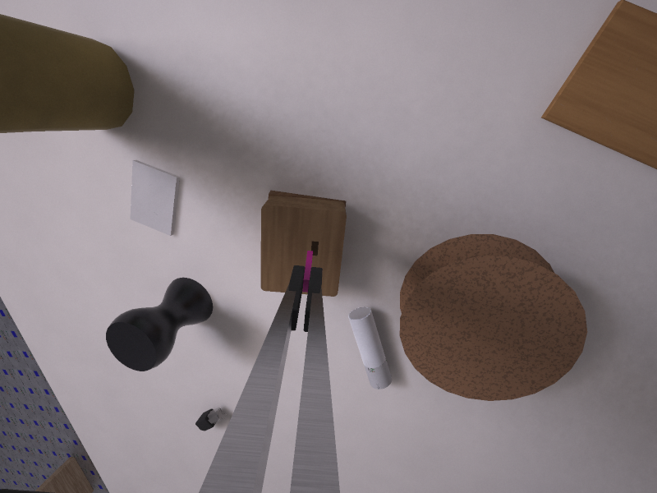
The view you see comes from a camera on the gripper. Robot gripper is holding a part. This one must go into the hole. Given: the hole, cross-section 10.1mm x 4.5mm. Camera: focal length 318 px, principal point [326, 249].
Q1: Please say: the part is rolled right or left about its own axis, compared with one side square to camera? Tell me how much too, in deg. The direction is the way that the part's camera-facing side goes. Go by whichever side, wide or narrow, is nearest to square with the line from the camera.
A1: 2° left
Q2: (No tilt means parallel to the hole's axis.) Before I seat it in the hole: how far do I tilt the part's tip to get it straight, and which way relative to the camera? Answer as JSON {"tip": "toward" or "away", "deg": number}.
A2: {"tip": "away", "deg": 13}
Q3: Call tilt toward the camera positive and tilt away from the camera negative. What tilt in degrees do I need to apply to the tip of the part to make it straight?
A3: -13°
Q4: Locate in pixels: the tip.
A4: [309, 256]
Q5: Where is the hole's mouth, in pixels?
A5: [314, 248]
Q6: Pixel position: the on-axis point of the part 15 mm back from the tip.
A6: [307, 272]
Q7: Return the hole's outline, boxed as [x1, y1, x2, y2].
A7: [310, 241, 318, 255]
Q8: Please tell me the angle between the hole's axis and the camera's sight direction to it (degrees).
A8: 22
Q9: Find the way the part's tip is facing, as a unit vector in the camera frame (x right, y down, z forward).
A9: [0.03, -0.58, 0.81]
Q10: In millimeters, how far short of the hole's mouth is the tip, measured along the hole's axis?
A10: 17.7 mm
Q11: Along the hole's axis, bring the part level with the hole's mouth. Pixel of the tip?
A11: [311, 245]
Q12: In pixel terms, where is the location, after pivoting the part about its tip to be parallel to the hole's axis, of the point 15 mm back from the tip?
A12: [308, 267]
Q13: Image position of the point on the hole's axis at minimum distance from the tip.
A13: [313, 259]
